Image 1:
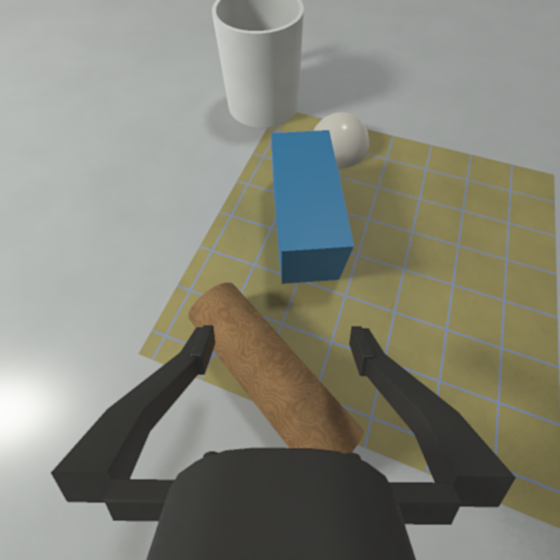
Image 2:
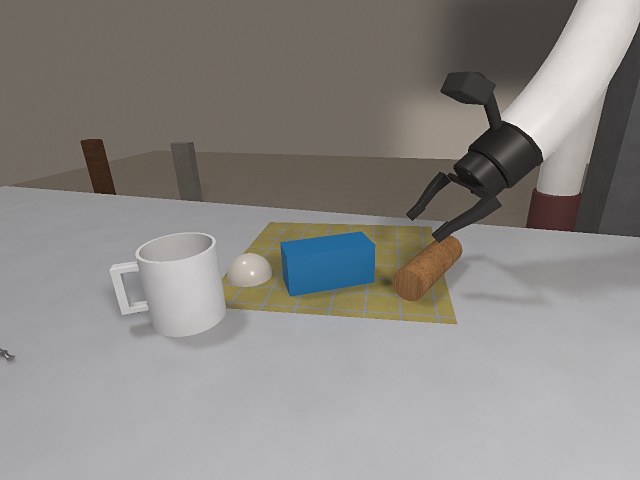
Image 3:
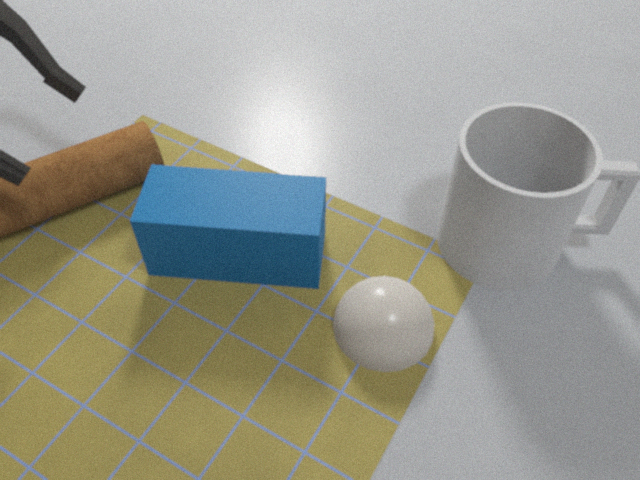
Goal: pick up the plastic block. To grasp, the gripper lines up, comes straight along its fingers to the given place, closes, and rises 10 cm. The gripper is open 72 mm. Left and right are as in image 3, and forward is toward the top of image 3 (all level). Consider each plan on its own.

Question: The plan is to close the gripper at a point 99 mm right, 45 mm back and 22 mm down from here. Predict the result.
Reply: It's held firmly, and lifts cleanly.

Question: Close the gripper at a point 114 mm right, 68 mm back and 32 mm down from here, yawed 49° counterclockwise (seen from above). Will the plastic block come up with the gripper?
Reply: No.

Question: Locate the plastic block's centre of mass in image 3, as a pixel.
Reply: [235, 227]
